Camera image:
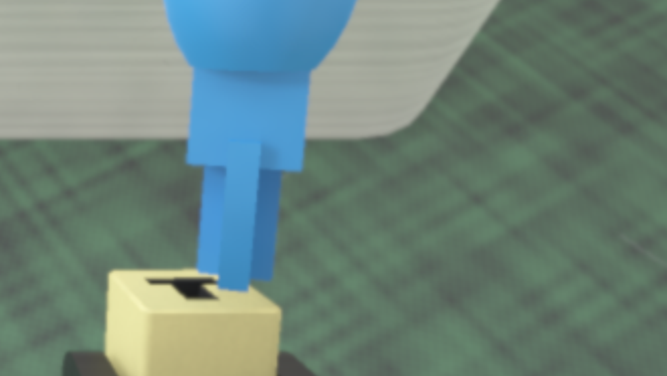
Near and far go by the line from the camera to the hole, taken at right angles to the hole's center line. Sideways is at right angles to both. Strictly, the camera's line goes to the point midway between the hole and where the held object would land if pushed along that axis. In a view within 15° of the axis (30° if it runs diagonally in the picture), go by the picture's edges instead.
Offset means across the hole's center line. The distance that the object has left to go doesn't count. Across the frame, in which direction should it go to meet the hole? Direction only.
left

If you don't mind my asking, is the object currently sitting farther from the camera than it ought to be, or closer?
closer
